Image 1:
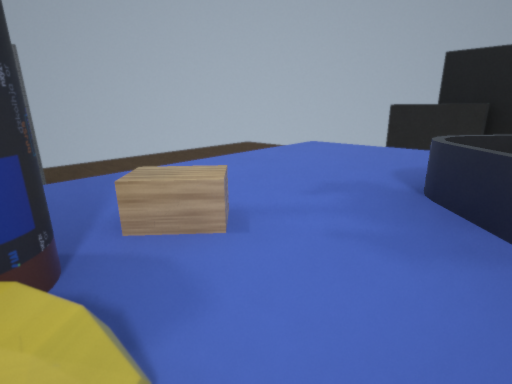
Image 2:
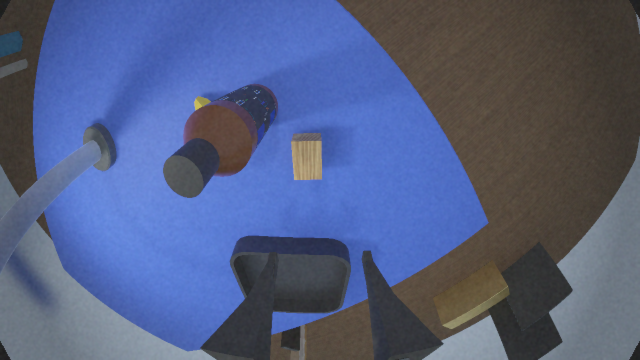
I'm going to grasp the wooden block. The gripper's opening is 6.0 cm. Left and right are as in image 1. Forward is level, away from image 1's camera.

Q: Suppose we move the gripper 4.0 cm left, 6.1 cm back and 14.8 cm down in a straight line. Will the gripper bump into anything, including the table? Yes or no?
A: Yes
